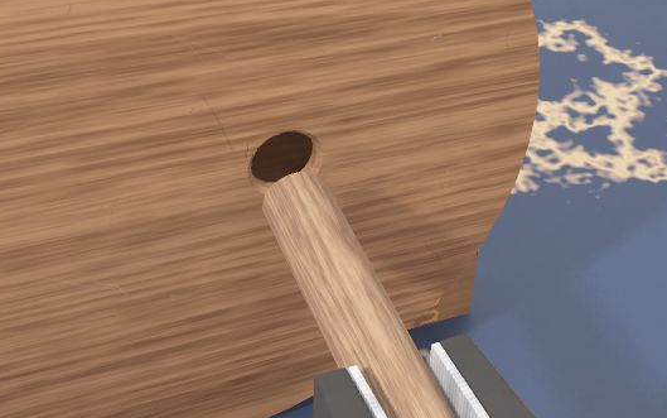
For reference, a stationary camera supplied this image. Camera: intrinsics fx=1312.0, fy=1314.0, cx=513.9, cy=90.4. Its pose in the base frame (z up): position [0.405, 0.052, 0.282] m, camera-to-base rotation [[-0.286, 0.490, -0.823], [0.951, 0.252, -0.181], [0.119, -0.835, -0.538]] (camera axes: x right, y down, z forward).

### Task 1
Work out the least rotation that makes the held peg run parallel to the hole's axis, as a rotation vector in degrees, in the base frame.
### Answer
[2, -2, 1]
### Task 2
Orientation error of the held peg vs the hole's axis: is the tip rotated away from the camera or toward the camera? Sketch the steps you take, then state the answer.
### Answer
Tip at [295, 198]
50 mm back along its center line: [372, 348]
If it were straight, that would be at [377, 337]
The difference has a component of 6.1 px away from the camera
At about 3.08 px/mm, that's 6.1 / 3.08 = 2.0 mm
Its rear end leans asin(2.0 / 50) = 2° that way, so its tip points toward the camera
Answer: toward
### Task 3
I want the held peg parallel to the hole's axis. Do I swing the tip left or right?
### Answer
left
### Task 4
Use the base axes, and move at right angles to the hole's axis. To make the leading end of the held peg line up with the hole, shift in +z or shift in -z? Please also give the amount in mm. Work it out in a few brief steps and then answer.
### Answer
Move right ≈ 2.4 mm, along [-0.64, 0.64, 0.43]
Move away from the camera ≈ -1.1 mm, along [-0.30, 0.30, -0.90]
z: 2.4 × 0.43 + -1.1 × -0.9 = 2.0 mm
Answer: 2.0 mm +z
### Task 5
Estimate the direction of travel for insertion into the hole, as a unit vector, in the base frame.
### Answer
[-0.71, -0.70, 0.00]
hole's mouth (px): [286, 163]
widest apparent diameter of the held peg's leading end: 70 px
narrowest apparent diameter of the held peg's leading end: 48 px
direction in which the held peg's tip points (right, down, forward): [-0.44, -0.57, 0.69]
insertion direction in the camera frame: [-0.47, -0.53, 0.71]
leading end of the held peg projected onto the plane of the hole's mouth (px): [279, 171]
